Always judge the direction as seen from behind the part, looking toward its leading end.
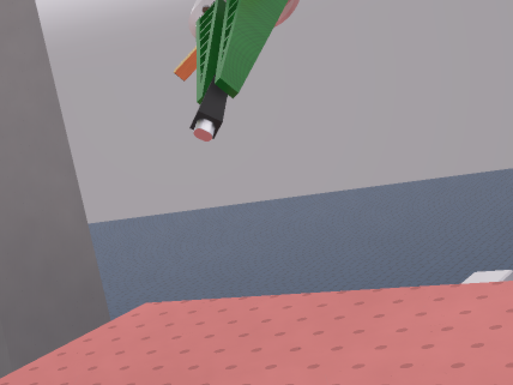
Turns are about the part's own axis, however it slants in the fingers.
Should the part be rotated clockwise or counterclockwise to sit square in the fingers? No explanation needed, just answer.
Counterclockwise
